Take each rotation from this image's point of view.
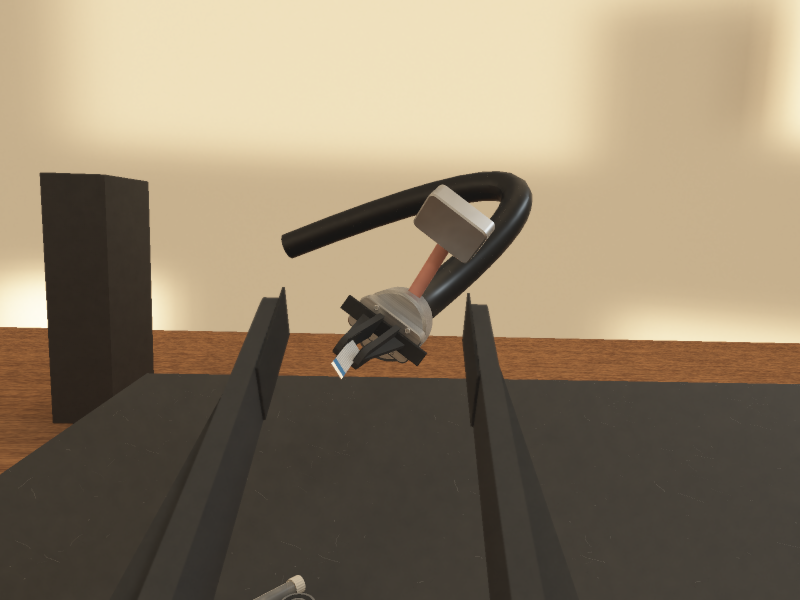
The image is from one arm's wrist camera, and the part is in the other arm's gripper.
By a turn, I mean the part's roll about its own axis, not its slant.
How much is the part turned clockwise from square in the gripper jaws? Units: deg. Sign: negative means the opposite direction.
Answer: 25

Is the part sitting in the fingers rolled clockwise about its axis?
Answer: Yes
